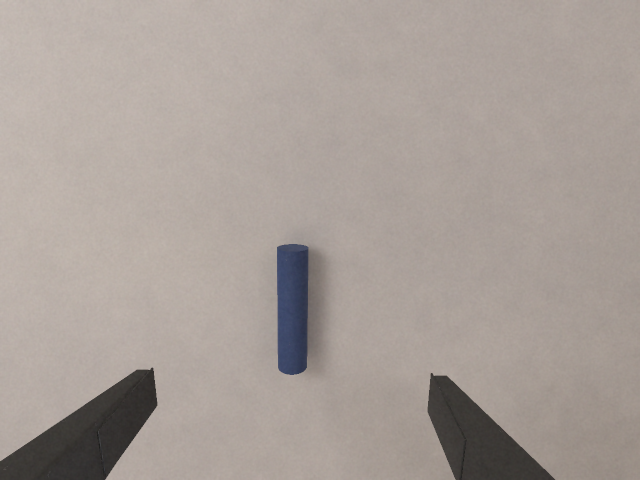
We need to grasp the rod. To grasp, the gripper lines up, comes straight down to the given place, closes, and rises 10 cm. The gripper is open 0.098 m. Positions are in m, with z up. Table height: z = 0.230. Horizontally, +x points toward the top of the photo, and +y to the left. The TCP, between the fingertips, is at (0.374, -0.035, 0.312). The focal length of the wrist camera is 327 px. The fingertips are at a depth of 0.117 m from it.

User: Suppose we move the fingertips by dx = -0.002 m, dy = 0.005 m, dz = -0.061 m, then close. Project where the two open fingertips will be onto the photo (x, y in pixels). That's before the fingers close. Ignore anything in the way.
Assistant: (204, 317) and (385, 320)

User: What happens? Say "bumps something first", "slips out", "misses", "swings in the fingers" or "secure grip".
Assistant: misses

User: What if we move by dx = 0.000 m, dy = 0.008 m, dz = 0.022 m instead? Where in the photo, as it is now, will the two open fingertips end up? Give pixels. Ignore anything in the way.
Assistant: (90, 435) and (421, 443)

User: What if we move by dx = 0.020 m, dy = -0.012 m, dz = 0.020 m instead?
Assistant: (155, 372) and (499, 378)

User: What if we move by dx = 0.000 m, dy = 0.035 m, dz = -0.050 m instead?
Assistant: (138, 322) and (329, 325)

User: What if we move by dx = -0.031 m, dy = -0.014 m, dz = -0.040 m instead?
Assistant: (230, 389) and (428, 393)
